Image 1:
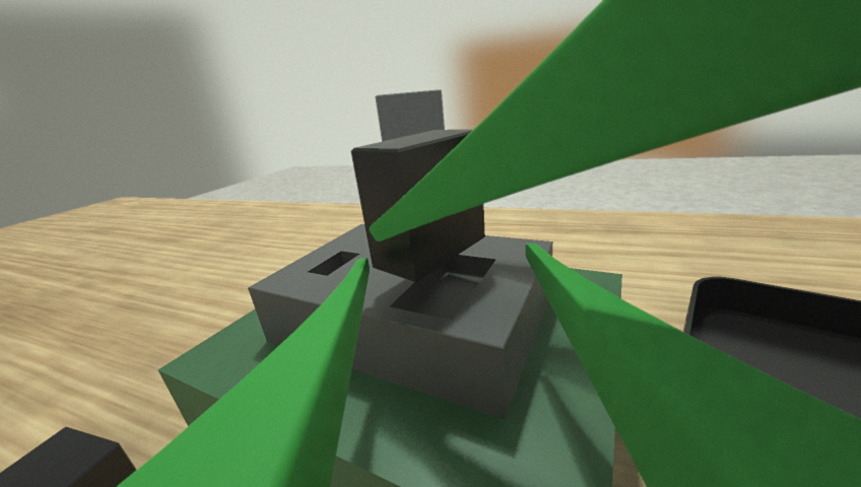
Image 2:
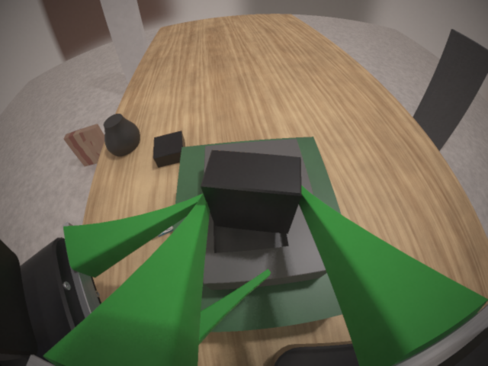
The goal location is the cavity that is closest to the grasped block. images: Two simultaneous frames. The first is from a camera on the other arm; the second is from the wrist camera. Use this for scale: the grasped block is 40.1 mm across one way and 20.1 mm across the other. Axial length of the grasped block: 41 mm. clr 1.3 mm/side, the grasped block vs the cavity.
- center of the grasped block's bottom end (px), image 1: [432, 253]
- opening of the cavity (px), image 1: [447, 280]
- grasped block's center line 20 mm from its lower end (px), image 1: [426, 200]
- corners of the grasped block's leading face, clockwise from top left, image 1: [376, 269], [444, 231], [482, 239], [415, 282]
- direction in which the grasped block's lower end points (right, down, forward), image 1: [0.09, 0.91, 0.40]
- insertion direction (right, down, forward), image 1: [0.09, 0.91, 0.40]
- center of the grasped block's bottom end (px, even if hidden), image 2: [253, 214]
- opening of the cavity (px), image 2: [249, 231]
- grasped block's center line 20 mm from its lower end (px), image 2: [253, 196]
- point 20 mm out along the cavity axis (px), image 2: [249, 217]
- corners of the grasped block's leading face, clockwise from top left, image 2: [222, 197], [287, 203], [286, 233], [216, 225]
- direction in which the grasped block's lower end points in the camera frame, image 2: [0.03, 0.57, 0.82]
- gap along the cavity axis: 9 mm
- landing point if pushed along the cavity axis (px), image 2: [253, 221]
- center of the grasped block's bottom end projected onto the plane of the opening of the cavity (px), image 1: [434, 274]

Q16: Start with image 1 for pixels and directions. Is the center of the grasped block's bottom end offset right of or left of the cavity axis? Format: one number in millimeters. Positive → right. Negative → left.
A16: -5

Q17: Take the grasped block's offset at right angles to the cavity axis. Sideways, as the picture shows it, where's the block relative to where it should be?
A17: Too far left

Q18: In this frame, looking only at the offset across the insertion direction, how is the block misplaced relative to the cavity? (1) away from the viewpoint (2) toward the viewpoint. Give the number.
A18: 1

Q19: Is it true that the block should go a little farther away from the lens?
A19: No

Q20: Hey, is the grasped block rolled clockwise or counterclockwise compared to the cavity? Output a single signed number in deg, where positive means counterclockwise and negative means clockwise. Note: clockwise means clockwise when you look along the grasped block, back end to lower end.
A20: -13

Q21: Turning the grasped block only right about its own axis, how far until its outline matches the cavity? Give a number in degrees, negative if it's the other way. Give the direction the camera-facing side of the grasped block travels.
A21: +13

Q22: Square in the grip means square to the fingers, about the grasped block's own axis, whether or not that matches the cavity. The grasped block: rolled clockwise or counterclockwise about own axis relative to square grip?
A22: clockwise

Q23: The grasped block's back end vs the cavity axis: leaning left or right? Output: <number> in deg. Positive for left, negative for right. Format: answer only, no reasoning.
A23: 0
